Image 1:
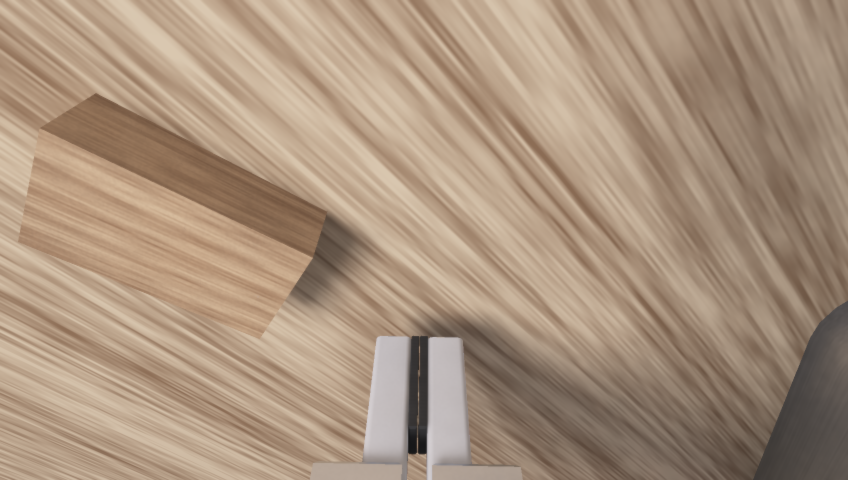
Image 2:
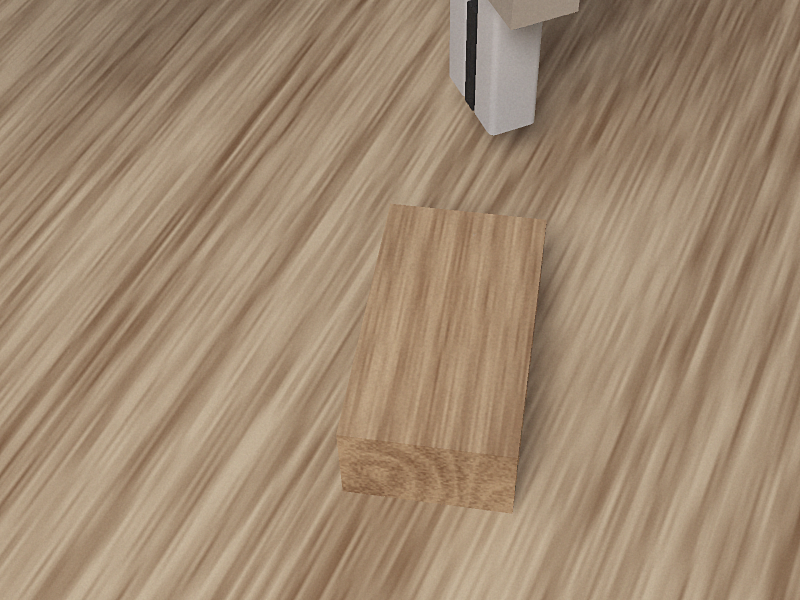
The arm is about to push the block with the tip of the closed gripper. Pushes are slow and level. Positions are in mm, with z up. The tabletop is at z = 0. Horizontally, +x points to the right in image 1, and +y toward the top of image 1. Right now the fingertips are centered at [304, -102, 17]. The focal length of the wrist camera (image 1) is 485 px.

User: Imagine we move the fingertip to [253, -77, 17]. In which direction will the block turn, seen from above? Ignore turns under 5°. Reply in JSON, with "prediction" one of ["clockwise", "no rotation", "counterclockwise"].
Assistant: {"prediction": "clockwise"}

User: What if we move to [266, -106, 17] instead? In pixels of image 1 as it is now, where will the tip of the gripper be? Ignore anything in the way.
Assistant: [301, 355]

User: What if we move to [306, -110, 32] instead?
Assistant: [426, 404]

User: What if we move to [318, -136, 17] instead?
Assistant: [460, 413]

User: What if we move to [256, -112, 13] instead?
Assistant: [276, 358]
